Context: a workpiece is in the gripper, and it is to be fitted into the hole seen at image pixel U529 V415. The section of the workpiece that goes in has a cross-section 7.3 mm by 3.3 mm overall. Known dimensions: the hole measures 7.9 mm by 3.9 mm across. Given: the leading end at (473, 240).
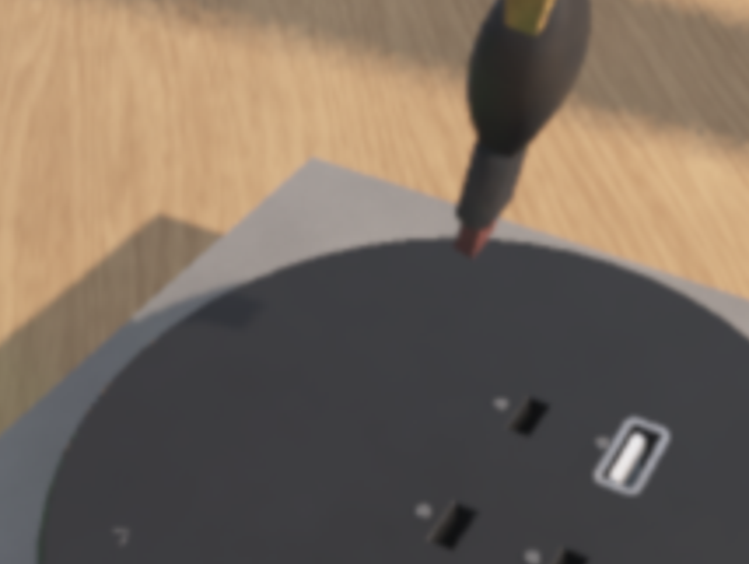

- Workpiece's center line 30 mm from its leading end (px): (518, 90)
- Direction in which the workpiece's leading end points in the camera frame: [-0.22, 0.78, 0.59]
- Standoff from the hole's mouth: 28 mm
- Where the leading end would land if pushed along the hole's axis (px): (471, 380)
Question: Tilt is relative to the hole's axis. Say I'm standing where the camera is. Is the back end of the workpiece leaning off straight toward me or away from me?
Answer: Toward
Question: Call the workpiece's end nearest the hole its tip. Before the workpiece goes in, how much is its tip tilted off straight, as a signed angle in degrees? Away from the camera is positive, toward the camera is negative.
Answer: +8°
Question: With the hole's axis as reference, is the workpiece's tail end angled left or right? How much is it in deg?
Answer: Right, 12 deg
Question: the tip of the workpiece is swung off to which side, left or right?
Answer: left
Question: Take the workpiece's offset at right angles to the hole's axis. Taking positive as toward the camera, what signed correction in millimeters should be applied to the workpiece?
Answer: +7 mm
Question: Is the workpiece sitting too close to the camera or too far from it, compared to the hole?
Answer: Too far
